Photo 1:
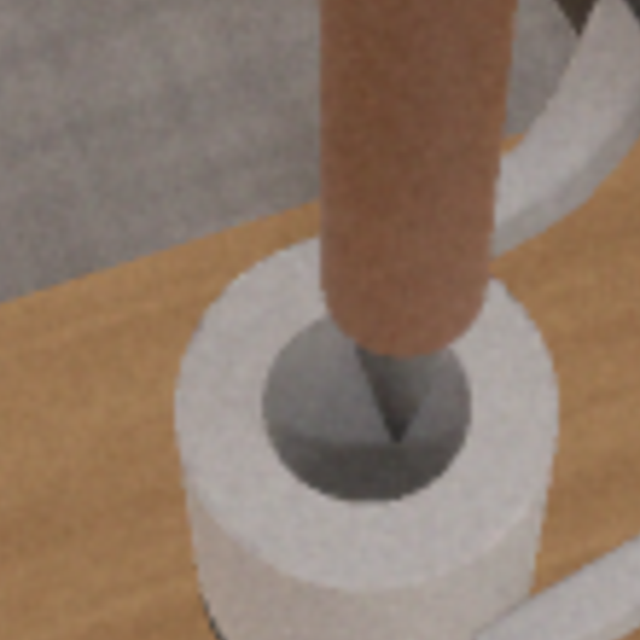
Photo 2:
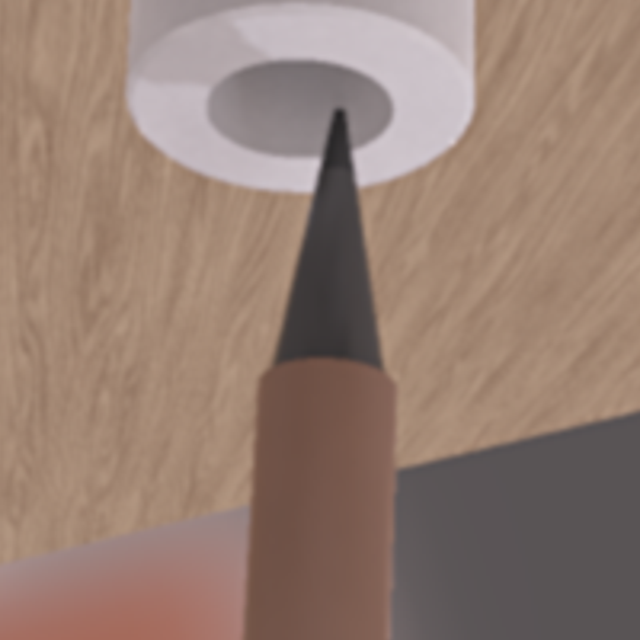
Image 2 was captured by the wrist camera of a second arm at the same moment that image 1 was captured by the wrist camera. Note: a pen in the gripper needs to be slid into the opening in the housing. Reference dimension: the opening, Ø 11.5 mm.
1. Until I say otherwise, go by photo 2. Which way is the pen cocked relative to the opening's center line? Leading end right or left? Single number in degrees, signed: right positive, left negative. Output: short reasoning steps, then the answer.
Leading end at (339, 111)
30 mm back along its center line: (318, 588)
If it were straight, that would be at (332, 592)
The difference has a component of 15.1 px left
At about 17.99 px/mm, that's 15.1 / 17.99 = 0.8 mm
Its tail end leans asin(0.8 / 30) = 2° that way, so its leading end points right
=> 2

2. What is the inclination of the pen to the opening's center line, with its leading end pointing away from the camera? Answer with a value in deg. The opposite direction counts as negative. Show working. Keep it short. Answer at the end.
Leading end at (339, 111)
30 mm back along its center line: (318, 588)
If it were straight, that would be at (332, 592)
The difference has a component of 3.4 px toward the camera
At about 4.43 px/mm, that's 3.4 / 4.43 = 0.8 mm
Its tail end leans asin(0.8 / 30) = 2° that way, so its leading end points away from the camera
=> 2

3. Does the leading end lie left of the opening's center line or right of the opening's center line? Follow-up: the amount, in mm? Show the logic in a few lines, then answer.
Leading end at (339, 111), opening at (299, 111)
Gap along the axis ≈ 0.2 mm
Pushed straight in, it lands at (339, 109)
Its miss has a component of 39.8 px right
Scale that way ≈ 16.51 px/mm
Offset = 39.8 / 16.51 = 2.4 mm
=> right, 2.4 mm
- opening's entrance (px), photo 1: (367, 405)
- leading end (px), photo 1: (396, 435)
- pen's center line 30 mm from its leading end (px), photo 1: (410, 155)
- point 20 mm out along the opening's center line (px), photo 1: (369, 241)
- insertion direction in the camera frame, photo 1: [-0.02, 0.24, 0.97]
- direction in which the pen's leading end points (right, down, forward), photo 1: [-0.03, 0.28, 0.96]
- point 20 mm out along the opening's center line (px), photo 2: (293, 422)
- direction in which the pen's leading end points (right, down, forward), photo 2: [0.05, -0.96, 0.28]
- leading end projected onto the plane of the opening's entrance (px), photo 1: (396, 436)
